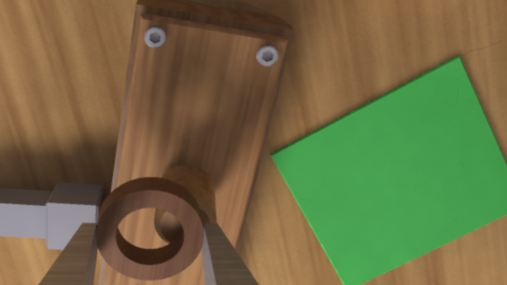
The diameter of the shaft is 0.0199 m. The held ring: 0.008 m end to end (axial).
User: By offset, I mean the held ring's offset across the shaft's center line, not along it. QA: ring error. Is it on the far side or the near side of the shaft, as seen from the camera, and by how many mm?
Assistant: Near side, 1 mm
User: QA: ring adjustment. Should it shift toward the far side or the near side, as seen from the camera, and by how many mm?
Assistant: Far side, 1 mm
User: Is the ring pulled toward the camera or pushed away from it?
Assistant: pulled
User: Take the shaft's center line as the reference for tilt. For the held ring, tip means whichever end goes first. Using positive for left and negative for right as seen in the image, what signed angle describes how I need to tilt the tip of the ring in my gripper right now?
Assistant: -4°
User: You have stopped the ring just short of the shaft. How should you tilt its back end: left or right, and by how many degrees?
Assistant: Left, 4°
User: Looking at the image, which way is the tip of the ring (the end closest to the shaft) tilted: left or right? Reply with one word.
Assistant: left
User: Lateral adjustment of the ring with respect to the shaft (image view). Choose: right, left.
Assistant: Right
